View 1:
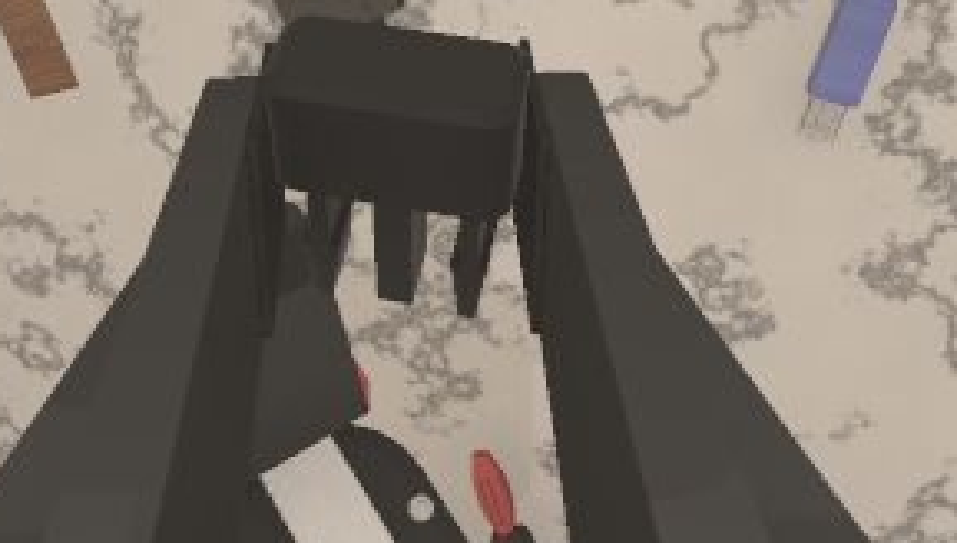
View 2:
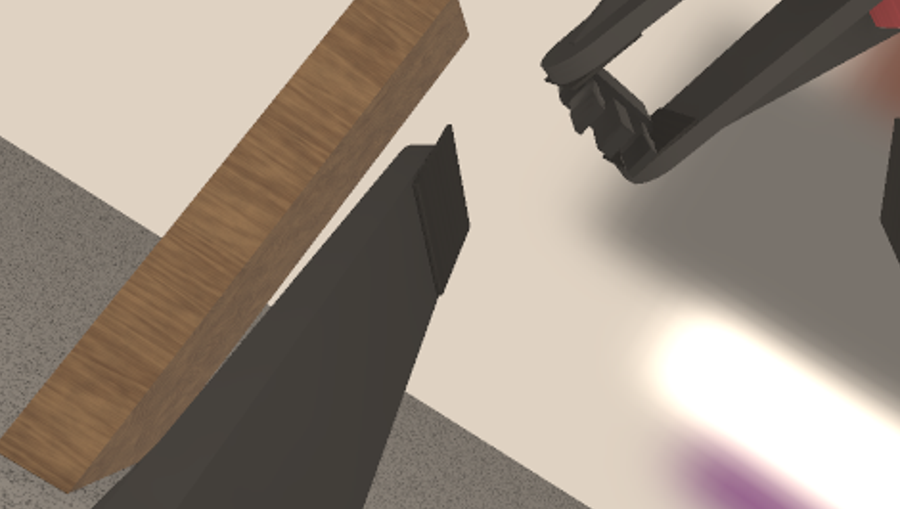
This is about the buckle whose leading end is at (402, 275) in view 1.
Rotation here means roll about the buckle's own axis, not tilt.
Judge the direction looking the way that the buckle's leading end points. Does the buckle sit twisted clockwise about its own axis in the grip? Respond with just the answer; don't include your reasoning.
Yes
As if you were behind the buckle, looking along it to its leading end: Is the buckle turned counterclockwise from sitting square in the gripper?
No
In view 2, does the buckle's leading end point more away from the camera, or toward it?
Toward
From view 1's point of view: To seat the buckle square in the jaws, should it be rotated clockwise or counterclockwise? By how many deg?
Counterclockwise, 13°
